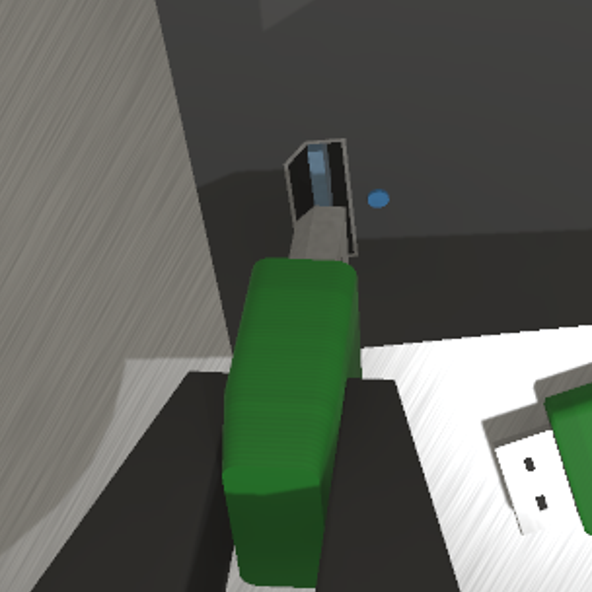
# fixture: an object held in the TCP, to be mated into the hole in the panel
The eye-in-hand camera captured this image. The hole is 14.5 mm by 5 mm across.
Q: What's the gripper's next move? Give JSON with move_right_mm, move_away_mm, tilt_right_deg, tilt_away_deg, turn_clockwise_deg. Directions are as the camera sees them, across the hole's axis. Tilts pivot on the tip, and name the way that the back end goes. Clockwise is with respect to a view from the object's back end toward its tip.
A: {"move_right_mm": -0.1, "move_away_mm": -3.1, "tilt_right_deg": 8, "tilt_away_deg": 0, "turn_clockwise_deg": -2}

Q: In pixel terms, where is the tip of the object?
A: (324, 258)

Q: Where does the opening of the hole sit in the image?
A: (321, 202)

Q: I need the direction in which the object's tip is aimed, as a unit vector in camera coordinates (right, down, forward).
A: [0.03, -0.66, 0.75]

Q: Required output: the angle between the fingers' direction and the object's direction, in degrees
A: 0°

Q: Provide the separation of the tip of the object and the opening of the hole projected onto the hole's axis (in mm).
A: 4 mm

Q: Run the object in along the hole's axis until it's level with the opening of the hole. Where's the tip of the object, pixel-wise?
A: (323, 225)

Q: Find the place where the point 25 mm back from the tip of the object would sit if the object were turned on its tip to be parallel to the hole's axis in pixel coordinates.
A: (332, 490)
